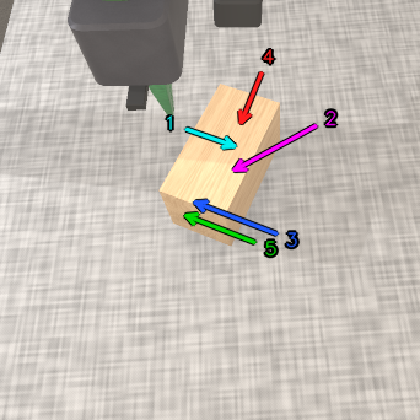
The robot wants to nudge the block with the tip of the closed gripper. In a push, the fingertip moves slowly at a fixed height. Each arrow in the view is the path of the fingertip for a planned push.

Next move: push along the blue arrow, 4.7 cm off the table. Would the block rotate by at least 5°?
Yes.
